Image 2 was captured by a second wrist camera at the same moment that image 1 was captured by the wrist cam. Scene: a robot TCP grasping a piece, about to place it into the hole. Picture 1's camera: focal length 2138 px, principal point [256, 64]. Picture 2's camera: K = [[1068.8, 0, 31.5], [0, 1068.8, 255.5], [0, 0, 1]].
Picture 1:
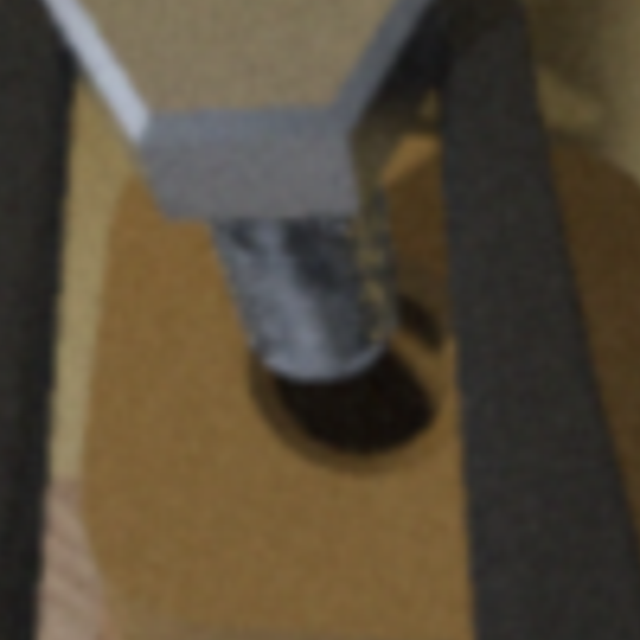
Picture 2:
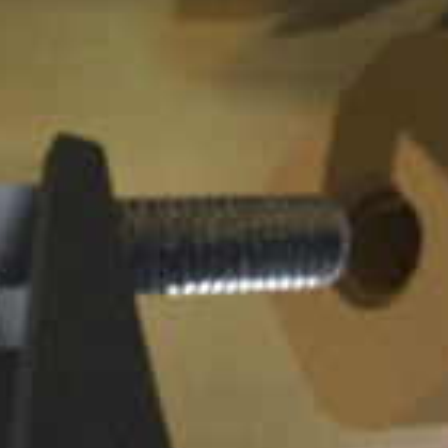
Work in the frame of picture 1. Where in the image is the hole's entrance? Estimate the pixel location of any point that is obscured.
[363, 359]
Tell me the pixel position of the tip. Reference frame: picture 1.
[318, 304]
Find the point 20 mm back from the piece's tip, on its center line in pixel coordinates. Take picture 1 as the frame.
[292, 193]
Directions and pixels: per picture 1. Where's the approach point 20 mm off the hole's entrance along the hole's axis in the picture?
[377, 262]
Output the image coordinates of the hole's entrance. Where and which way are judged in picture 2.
[369, 240]
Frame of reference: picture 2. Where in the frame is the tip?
[322, 239]
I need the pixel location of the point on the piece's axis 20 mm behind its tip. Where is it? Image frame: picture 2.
[182, 244]
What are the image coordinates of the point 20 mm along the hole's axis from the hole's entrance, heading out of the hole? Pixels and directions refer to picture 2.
[239, 236]
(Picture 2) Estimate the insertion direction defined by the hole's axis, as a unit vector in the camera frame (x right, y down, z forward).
[0.89, 0.02, 0.45]
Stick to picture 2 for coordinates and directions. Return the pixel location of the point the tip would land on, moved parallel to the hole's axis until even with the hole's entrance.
[343, 240]
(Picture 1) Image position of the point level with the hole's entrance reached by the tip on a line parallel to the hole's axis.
[317, 320]
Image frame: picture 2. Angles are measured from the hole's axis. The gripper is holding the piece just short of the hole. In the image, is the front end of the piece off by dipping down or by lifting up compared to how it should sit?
up
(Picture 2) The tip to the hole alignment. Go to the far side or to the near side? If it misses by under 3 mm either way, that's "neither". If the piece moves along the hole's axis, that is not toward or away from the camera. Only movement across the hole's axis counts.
Near side
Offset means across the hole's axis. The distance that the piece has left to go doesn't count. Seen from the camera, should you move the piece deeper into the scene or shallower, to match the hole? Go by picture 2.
Shallower
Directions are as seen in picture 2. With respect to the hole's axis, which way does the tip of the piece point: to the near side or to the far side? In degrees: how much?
Near side, 6°
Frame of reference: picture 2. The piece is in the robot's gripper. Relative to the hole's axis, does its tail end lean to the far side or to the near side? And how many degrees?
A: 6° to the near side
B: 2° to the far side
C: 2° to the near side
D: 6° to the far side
D
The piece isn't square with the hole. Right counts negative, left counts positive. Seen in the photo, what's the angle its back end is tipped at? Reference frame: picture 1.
7°
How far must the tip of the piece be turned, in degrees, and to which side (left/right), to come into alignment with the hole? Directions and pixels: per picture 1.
7 degrees, left
